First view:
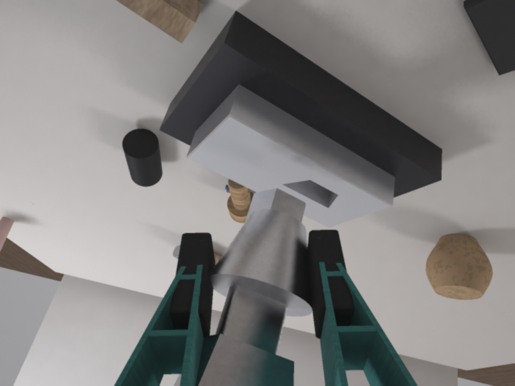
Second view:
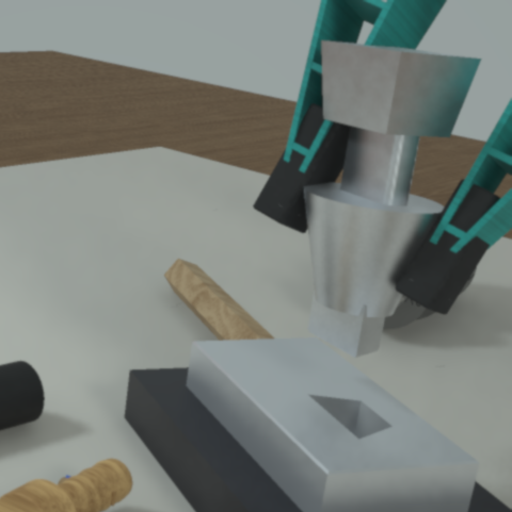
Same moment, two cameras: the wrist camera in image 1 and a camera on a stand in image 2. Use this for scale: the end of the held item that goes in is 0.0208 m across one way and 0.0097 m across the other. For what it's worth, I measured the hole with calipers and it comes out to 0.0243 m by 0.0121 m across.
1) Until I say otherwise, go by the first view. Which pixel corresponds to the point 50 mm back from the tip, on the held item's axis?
[248, 337]
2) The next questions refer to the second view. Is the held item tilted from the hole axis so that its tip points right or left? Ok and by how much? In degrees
Right, 0.8°
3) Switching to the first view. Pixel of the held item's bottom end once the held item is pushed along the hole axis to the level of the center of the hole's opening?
[290, 172]
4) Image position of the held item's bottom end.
[284, 199]
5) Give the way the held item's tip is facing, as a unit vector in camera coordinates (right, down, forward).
[0.26, -0.83, 0.49]
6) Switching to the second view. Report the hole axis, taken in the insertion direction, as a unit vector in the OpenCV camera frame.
[-0.09, 0.93, 0.35]
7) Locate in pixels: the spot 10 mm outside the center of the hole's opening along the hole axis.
[362, 376]
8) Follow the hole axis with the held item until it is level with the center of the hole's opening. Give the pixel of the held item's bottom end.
[338, 387]
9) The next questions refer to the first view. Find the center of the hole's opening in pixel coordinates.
[314, 192]
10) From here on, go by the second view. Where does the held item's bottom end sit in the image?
[347, 343]
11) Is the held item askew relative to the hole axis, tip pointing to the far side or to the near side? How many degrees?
Near side, 3.4°
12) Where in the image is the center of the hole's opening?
[354, 414]
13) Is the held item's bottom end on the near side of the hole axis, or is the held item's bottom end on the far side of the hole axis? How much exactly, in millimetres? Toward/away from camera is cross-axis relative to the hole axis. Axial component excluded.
Far side, 15.1 mm
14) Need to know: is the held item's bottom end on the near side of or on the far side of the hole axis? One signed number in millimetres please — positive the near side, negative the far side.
-15.1
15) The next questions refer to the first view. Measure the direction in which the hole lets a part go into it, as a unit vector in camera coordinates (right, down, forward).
[0.22, -0.86, 0.45]
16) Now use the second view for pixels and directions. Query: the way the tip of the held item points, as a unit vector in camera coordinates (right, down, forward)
[-0.10, 0.95, 0.29]
